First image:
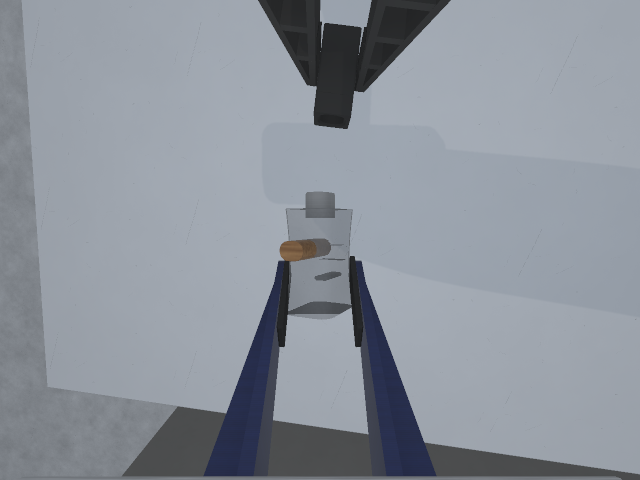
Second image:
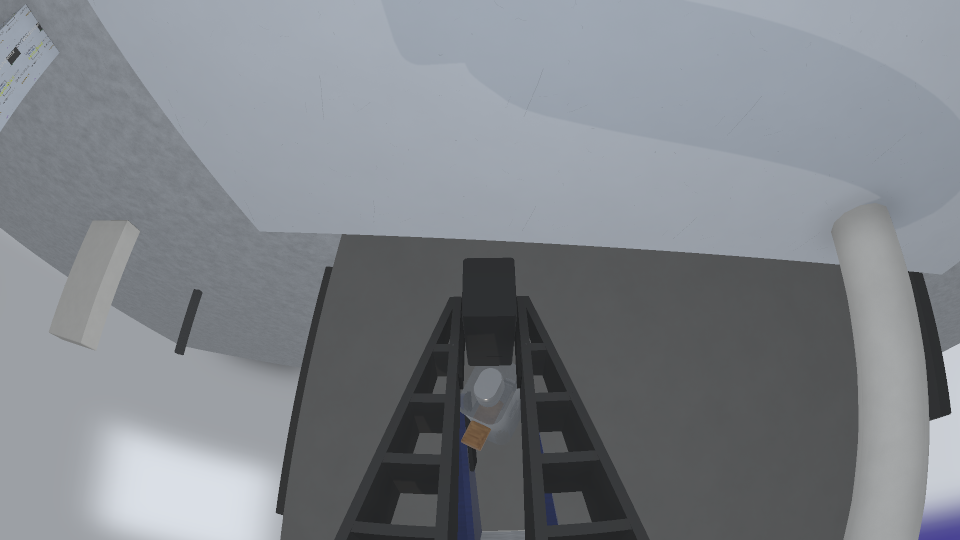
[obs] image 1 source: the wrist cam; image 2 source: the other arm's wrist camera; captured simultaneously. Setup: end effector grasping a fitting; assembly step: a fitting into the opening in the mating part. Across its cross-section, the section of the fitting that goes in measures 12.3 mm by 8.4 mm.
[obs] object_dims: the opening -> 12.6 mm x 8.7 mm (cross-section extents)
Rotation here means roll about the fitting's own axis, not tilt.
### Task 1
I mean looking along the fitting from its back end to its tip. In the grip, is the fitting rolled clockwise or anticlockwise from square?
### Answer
anticlockwise
